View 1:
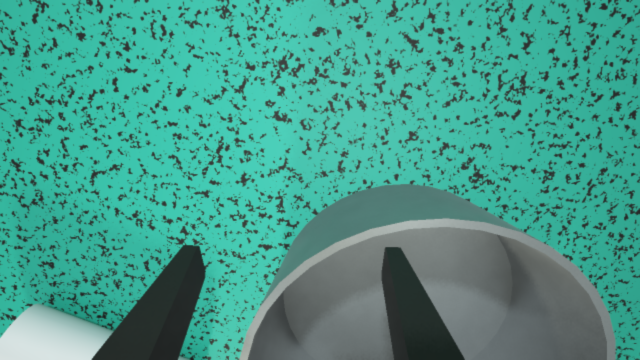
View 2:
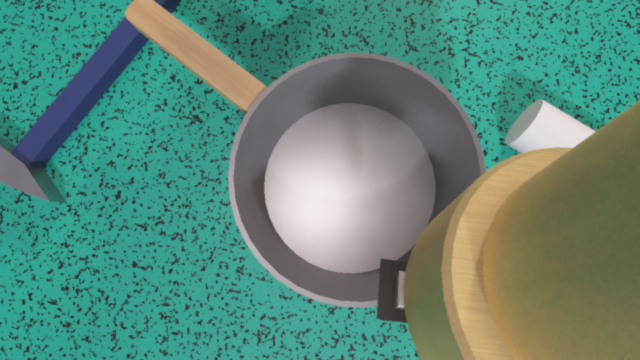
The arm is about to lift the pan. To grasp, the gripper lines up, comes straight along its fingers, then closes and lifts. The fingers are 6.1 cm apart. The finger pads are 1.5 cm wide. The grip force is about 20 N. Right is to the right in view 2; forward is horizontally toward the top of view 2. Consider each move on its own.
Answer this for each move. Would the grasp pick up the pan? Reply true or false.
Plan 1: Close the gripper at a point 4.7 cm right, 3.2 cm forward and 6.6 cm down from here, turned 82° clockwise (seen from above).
false
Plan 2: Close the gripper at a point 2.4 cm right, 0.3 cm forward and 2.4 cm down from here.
false
